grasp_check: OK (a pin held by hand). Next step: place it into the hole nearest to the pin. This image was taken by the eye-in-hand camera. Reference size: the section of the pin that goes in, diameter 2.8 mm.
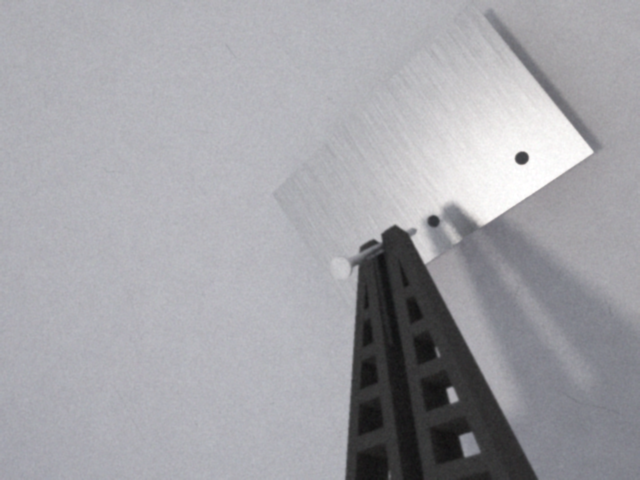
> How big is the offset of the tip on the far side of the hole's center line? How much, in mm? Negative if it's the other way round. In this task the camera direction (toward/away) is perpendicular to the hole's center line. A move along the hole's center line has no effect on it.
1.7

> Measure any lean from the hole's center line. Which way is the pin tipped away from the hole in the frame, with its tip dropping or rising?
rising

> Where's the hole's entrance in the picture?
(433, 221)

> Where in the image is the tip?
(416, 229)

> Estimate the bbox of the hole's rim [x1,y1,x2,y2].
[427, 214, 439, 227]

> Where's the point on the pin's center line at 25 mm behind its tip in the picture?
(391, 242)

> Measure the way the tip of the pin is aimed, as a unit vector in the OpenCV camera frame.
[0.51, -0.19, 0.84]

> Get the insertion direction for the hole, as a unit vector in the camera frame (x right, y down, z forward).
[0.53, -0.15, 0.84]

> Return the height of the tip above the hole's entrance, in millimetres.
15.2 mm

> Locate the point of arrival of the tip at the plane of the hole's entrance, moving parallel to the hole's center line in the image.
(430, 224)

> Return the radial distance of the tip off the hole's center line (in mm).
1.9 mm
